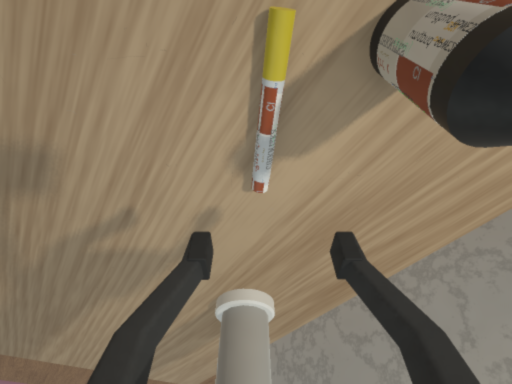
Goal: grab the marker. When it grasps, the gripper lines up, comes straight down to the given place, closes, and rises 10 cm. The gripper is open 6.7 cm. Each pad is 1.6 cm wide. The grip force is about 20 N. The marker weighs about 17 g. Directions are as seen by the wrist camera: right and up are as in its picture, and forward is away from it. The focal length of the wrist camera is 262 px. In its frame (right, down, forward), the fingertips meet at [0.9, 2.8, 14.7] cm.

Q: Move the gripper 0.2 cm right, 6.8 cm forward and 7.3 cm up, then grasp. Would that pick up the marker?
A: Yes.
